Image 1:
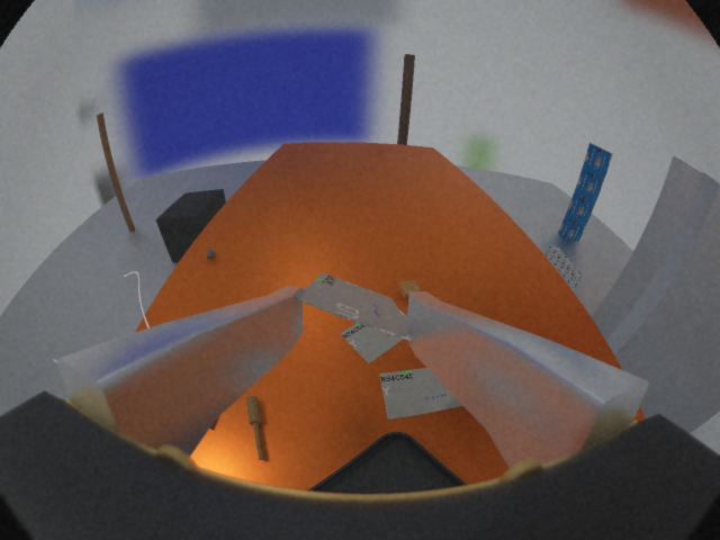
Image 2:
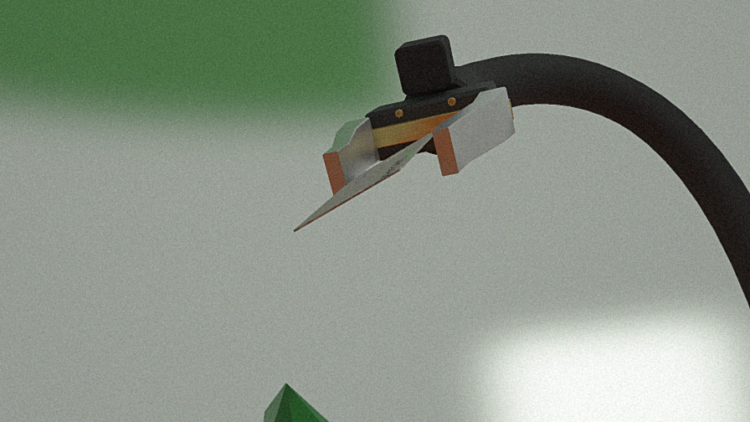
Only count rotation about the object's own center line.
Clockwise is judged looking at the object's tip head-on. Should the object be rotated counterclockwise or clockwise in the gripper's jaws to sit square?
clockwise

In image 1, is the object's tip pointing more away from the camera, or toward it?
away
